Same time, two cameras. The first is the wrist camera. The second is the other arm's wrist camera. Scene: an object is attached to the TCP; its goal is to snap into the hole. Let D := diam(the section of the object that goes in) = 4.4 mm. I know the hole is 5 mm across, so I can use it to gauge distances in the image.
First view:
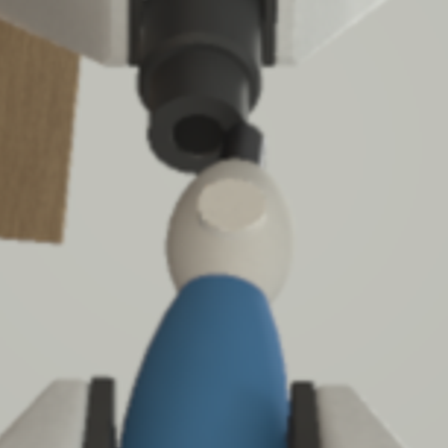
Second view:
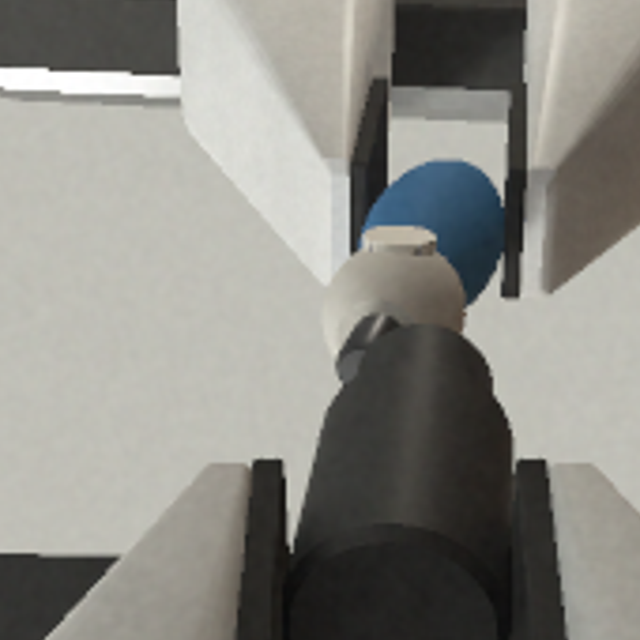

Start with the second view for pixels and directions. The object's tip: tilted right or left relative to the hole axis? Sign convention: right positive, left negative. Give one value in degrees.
-7

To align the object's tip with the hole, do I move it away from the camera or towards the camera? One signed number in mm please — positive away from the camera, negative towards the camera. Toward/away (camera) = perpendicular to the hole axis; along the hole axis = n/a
0.0

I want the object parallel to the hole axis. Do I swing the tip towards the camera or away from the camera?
Away
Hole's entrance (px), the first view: (197, 136)
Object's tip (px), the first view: (244, 135)
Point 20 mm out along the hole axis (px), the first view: (193, 285)
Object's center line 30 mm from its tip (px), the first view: (209, 402)
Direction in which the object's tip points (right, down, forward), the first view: [0.11, -0.71, 0.70]
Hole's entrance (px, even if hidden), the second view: (424, 385)
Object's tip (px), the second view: (362, 372)
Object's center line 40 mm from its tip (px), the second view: (442, 223)
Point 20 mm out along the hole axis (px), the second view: (438, 272)
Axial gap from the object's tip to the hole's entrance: 0.4 mm
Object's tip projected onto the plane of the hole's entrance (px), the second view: (361, 374)
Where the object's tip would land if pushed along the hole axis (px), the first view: (244, 132)
